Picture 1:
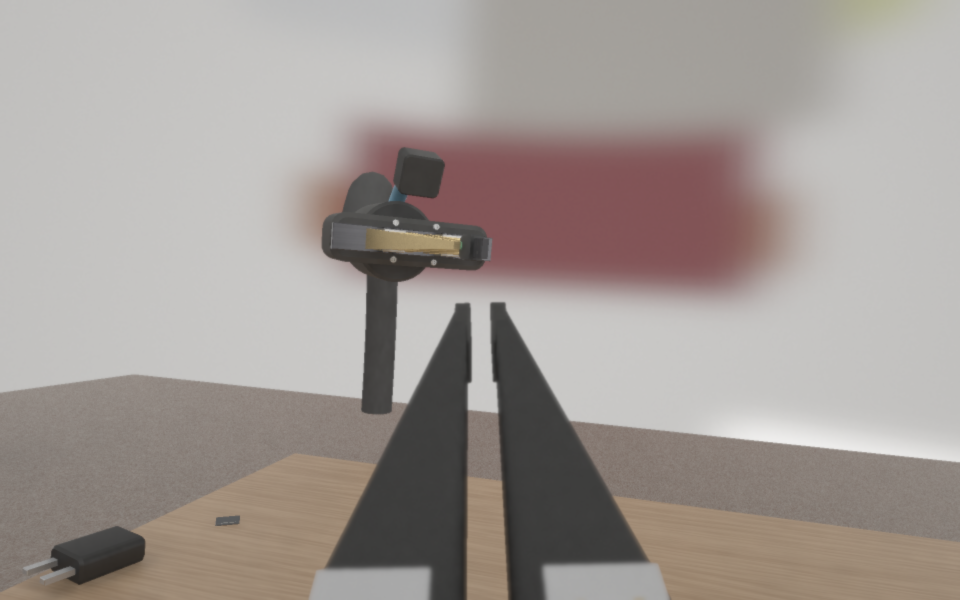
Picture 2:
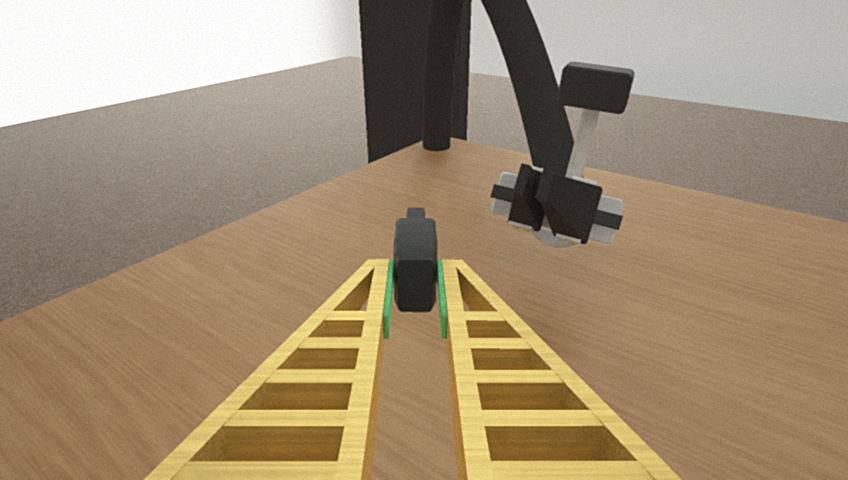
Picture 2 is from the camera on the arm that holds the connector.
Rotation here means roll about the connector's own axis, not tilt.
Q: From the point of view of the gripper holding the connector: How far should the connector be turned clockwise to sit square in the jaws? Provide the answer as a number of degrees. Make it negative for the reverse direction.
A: 0
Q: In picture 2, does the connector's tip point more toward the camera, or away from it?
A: away
